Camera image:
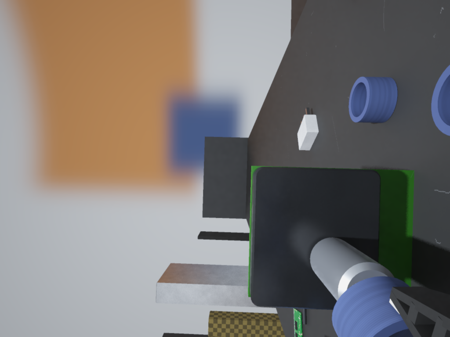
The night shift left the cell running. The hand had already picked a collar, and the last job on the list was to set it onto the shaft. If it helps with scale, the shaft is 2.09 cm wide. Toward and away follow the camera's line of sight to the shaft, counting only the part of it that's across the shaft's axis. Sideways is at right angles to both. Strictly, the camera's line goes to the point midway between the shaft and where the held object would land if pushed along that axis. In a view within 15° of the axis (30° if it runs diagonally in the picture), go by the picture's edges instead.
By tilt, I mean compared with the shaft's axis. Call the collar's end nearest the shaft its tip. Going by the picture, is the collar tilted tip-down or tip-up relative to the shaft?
tip-up
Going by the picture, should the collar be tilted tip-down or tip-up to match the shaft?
tip-down
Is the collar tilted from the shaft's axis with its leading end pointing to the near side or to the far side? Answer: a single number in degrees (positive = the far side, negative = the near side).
-14
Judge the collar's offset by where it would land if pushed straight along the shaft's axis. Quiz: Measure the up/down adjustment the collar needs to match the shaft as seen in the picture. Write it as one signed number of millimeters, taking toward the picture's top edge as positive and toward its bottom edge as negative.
+4 mm
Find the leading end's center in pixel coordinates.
[373, 311]
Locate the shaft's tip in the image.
[371, 294]
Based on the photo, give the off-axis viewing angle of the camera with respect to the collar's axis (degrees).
51°
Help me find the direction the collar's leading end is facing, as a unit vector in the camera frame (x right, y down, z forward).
[-0.05, -0.28, 0.96]
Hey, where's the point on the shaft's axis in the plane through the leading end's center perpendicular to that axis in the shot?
[377, 300]
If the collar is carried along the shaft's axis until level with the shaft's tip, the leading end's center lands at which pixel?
[367, 305]
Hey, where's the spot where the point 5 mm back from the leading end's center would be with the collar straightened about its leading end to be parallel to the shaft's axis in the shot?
[382, 320]
